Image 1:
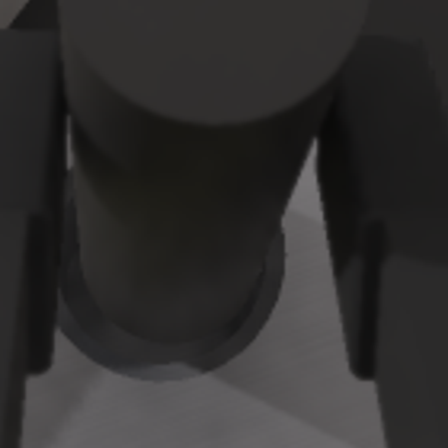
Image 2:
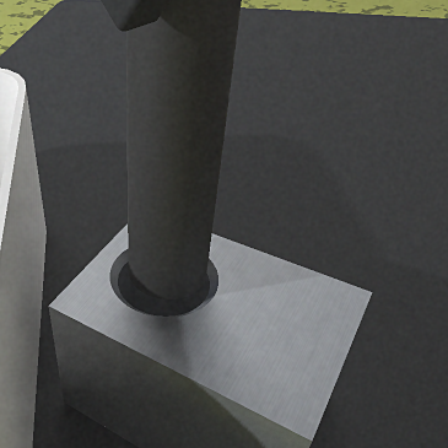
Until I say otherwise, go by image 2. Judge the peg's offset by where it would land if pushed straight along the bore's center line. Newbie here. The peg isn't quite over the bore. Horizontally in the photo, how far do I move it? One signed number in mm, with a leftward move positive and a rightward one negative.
+0.8 mm
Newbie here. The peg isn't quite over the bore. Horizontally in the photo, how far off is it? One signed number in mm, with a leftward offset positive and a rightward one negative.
-0.8 mm
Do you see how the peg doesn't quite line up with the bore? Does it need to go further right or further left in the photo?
It needs to go further left.
